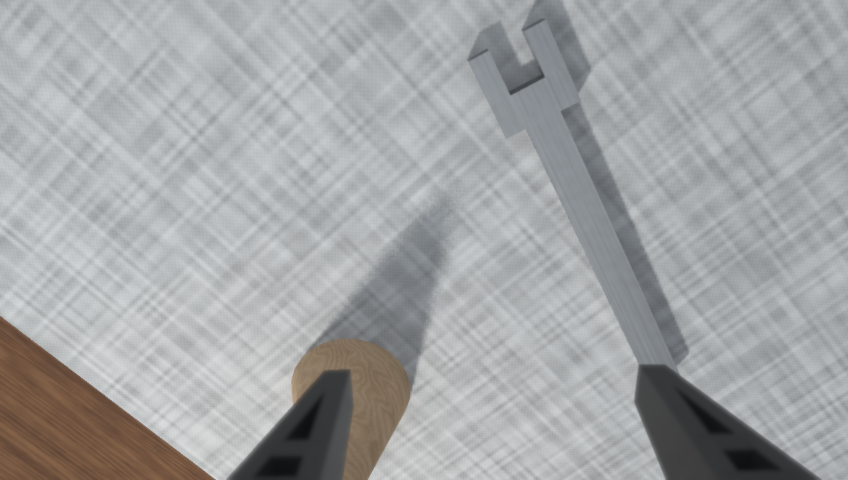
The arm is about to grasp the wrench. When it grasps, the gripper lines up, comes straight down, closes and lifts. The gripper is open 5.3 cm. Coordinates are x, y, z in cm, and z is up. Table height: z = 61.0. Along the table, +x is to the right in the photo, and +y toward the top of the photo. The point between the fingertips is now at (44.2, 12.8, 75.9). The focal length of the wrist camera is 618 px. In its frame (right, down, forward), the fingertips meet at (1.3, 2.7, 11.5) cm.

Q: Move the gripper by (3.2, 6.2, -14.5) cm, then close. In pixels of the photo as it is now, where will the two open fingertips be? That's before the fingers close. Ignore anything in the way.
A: (478, 10) and (623, 6)

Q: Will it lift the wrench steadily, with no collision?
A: No

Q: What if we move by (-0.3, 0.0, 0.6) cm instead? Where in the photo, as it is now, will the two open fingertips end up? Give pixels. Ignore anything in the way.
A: (333, 407) and (631, 402)

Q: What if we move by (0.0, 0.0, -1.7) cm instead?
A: (361, 340) and (611, 336)

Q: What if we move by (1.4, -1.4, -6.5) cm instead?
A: (427, 295) and (609, 292)

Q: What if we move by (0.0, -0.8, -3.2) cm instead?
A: (369, 335) and (590, 331)

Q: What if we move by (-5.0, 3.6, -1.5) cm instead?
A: (88, 179) and (368, 173)

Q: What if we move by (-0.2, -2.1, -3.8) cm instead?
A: (366, 366) and (573, 362)

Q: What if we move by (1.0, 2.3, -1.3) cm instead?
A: (404, 248) and (682, 242)
